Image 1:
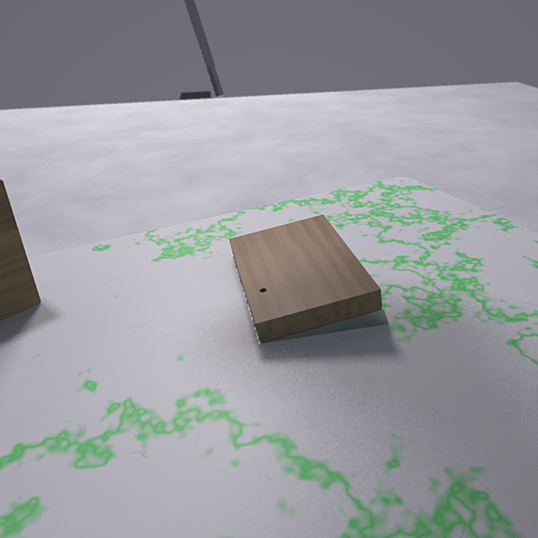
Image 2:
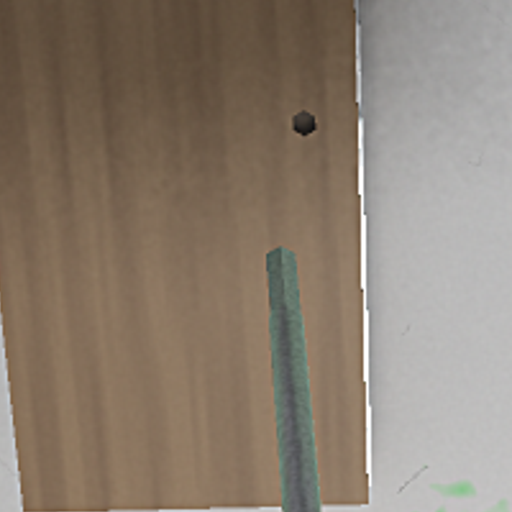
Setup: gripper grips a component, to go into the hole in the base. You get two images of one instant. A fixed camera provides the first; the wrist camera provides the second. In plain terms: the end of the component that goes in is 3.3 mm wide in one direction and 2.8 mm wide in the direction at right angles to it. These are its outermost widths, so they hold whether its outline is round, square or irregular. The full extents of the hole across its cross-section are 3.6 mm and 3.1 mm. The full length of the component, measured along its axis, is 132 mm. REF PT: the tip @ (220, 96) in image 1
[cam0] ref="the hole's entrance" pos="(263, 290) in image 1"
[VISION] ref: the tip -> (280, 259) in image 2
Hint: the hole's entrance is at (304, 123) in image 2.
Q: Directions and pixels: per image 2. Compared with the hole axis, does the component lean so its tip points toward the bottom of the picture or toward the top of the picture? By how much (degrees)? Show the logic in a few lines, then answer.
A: Tip at (280, 259)
30 mm back along its center line: (297, 457)
If it were straight, that would be at (267, 341)
The difference has a component of 123.8 px toward the bottom of the picture
At about 11.49 px/mm, that's 123.8 / 11.49 = 10.8 mm
Its tail end leans asin(10.8 / 30) = 21° that way, so its tip points toward the top of the picture
=> 21° up
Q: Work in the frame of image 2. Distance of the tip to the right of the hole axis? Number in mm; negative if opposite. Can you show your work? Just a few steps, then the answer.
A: Tip at (280, 259), hole at (304, 123)
Gap along the axis ≈ 81.4 mm
Pushed straight in, it lands at (302, 127)
Its miss has a component of 2.4 px to the left
Scale that way ≈ 7.25 px/mm
Offset = 2.4 / 7.25 = 0.3 mm
=> -0.3
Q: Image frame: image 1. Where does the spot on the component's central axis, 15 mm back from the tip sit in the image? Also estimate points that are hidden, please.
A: (205, 52)
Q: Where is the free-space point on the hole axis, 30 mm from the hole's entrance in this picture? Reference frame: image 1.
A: (249, 228)
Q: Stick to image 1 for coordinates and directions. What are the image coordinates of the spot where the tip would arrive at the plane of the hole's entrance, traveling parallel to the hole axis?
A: (263, 289)
